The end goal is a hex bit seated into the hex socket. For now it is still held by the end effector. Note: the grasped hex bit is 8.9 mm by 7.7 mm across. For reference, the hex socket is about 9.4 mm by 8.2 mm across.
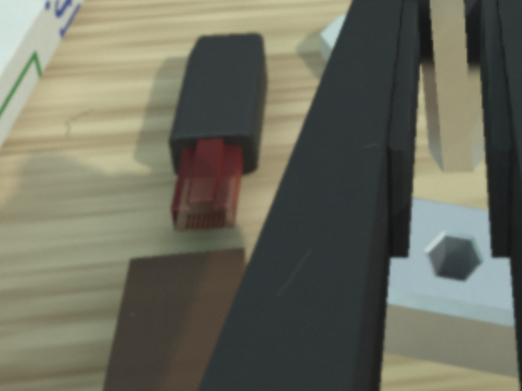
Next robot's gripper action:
Swing the hex bit's tail end 4 degrees to the right, pivoting on its tip. Twist it 10 degrees clockwise, as seen from its tail end. Move the hex bit 7.4 mm further from the camera. Then slide it straight in.
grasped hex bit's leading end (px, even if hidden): [458, 153]
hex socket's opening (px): [454, 255]
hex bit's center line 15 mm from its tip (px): [453, 82]
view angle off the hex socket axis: 36 degrees
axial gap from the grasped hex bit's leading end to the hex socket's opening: 34.2 mm
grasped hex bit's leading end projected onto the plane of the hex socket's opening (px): [454, 295]
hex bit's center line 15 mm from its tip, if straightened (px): [460, 80]
